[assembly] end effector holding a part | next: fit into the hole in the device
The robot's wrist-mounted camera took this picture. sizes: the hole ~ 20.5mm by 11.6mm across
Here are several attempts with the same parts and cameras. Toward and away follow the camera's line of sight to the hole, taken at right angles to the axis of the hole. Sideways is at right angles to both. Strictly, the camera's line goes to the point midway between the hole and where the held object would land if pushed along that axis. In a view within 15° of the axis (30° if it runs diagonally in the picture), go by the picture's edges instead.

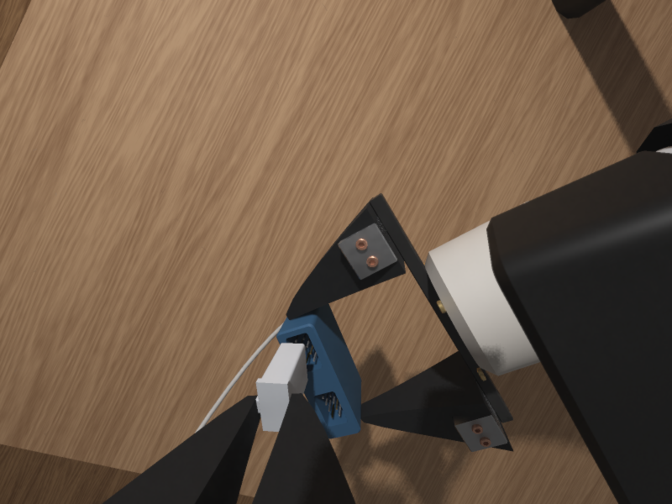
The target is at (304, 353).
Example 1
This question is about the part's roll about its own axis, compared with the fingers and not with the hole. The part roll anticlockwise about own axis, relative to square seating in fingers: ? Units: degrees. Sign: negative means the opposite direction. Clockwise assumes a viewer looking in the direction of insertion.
-2
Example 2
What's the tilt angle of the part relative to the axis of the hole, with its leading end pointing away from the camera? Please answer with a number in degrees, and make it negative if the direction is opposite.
0
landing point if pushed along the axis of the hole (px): (299, 349)
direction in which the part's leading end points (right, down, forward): [0.13, -0.27, 0.96]
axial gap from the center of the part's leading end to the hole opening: 9.3 mm

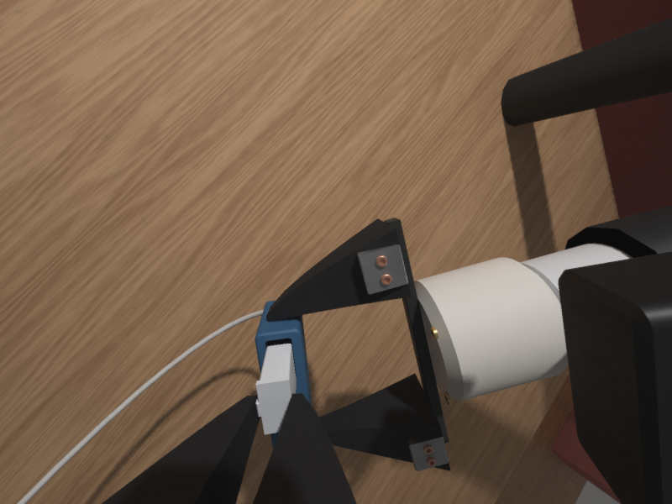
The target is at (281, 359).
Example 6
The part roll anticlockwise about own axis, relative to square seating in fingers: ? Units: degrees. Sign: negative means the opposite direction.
0
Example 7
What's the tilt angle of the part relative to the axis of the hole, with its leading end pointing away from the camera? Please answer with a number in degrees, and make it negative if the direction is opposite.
0
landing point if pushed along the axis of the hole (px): (281, 363)
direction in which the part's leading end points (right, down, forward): [-0.13, -0.23, 0.97]
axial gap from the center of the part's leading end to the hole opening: 0.2 mm

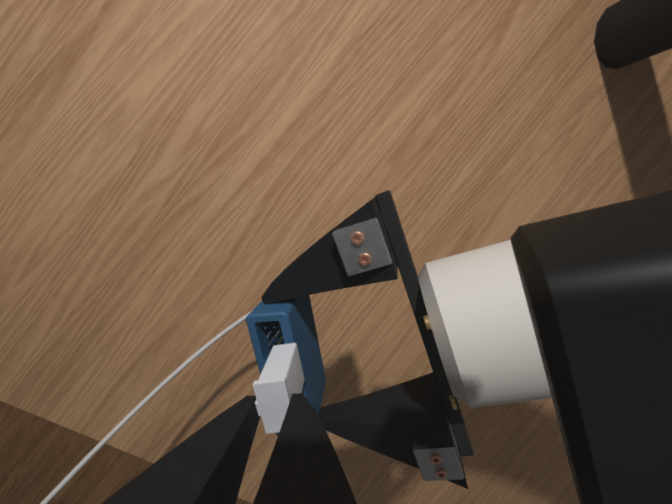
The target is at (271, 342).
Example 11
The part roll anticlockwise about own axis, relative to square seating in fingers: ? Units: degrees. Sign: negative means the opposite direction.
5
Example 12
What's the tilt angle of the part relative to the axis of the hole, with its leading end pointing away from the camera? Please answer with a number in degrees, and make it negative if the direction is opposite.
4
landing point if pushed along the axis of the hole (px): (289, 362)
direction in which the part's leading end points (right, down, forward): [0.02, -0.24, 0.97]
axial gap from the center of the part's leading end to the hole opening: 0.7 mm

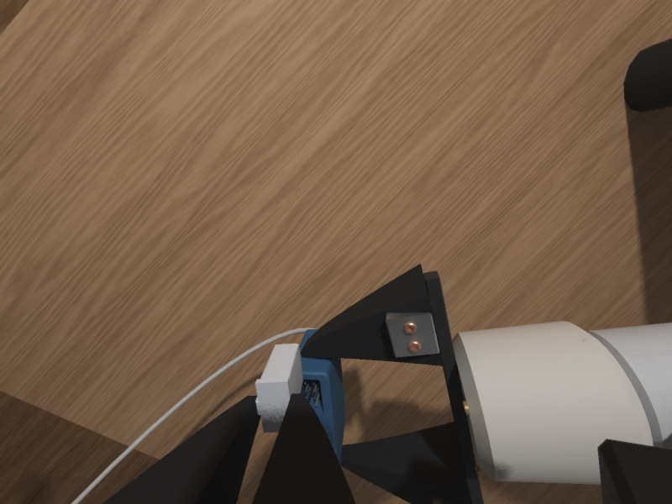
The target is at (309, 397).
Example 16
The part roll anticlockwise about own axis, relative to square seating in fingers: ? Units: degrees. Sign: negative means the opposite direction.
0
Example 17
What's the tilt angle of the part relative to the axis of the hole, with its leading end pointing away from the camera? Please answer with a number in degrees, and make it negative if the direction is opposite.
5
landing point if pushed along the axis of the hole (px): (290, 360)
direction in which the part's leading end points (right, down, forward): [0.02, -0.24, 0.97]
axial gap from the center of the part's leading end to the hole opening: 2.2 mm

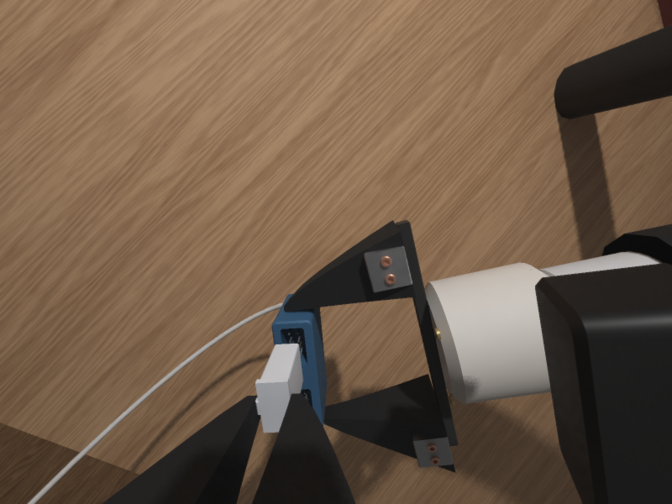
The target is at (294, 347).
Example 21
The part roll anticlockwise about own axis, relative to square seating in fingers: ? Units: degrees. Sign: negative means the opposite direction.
0
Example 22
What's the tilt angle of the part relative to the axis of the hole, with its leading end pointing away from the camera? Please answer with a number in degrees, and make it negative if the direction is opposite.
0
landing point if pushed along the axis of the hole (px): (294, 347)
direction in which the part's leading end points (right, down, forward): [0.02, -0.24, 0.97]
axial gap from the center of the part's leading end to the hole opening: 12.5 mm

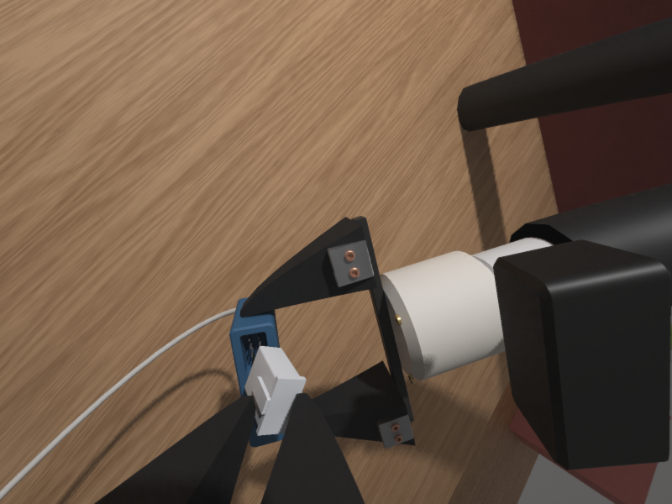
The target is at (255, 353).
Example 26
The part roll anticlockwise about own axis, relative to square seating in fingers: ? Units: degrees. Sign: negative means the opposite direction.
-28
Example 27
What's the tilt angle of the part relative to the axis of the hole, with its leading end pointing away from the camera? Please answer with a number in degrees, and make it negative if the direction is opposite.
2
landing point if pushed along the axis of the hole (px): (263, 355)
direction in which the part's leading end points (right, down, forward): [-0.50, -0.20, 0.84]
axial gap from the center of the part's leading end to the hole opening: 8.8 mm

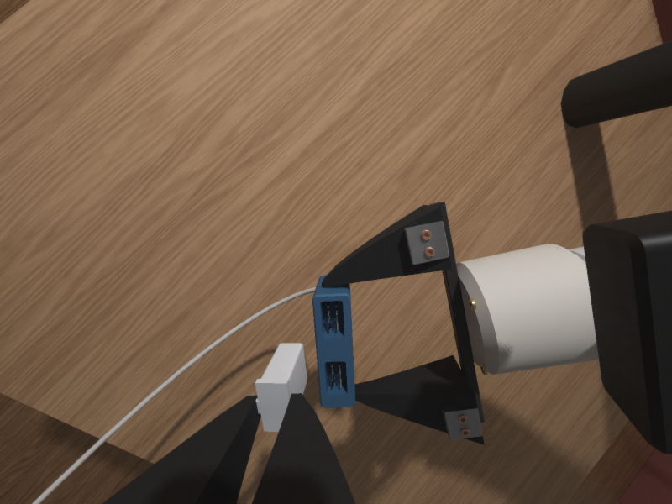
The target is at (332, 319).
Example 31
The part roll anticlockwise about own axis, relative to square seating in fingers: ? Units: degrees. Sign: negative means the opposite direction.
0
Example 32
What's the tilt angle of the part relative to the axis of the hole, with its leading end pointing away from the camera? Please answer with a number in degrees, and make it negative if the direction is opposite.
-5
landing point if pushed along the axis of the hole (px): (301, 336)
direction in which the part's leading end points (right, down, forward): [0.10, -0.27, 0.96]
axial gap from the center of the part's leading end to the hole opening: 23.3 mm

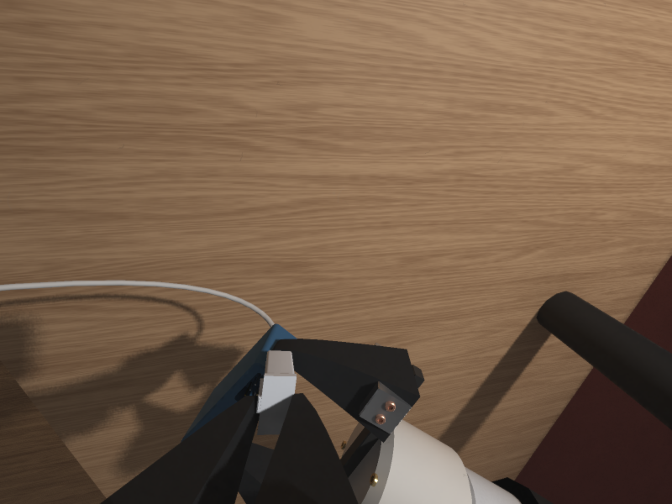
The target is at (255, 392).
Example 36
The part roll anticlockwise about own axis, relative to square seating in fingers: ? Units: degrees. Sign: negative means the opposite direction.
-11
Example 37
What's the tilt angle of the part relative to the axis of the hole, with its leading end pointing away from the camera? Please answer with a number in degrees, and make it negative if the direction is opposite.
17
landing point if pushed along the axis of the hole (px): (279, 367)
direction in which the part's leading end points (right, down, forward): [-0.22, -0.05, 0.98]
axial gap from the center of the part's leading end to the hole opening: 3.5 mm
